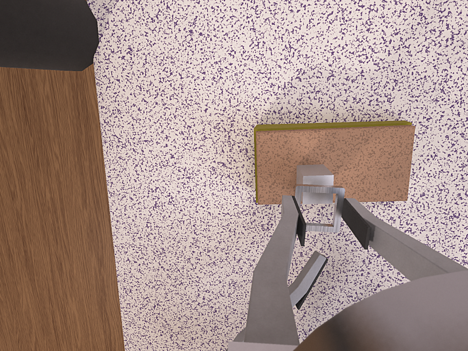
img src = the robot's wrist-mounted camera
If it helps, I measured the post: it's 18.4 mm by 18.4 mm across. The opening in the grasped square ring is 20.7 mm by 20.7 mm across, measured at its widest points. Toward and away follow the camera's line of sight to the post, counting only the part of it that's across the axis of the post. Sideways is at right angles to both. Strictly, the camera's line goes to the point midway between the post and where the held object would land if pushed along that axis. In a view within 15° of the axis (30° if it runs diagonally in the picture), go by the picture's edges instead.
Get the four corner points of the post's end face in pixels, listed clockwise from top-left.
(303, 176), (333, 175), (332, 203), (302, 204)
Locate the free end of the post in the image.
(318, 189)
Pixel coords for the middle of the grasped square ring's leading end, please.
(316, 207)
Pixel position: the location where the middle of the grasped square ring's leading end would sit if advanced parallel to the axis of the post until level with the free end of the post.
(313, 201)
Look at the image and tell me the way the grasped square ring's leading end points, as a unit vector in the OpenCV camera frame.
[0.06, -0.27, 0.96]
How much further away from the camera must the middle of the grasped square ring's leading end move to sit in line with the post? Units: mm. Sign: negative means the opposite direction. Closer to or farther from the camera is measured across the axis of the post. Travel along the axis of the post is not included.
-5
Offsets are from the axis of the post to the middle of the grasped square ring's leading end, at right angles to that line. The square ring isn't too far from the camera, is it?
Yes, it is.
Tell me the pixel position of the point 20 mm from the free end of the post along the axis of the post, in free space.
(325, 201)
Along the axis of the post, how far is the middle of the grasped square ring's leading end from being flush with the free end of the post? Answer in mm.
9 mm
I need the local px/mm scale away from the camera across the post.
1.5
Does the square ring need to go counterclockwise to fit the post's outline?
Yes
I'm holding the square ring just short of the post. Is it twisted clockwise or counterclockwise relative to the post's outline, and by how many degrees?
Clockwise, 4 degrees.
